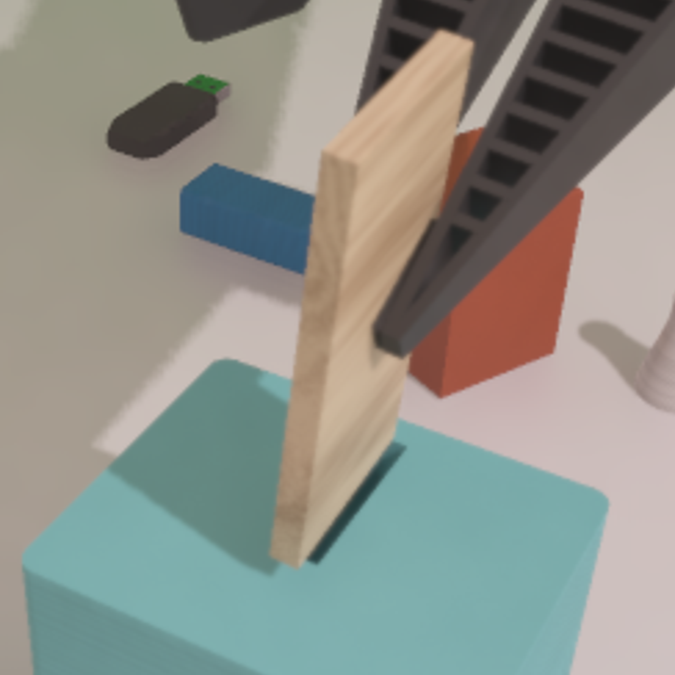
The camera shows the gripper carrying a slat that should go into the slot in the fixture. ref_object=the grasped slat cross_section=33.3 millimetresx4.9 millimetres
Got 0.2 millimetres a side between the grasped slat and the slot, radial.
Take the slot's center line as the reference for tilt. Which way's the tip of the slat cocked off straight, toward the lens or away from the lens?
Away
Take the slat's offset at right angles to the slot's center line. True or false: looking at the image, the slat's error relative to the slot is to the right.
False
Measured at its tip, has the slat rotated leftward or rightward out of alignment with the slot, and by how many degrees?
Leftward, 4°
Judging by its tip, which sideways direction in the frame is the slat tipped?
Left
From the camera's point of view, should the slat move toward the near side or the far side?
Toward the far side.
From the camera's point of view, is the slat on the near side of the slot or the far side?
The near side.
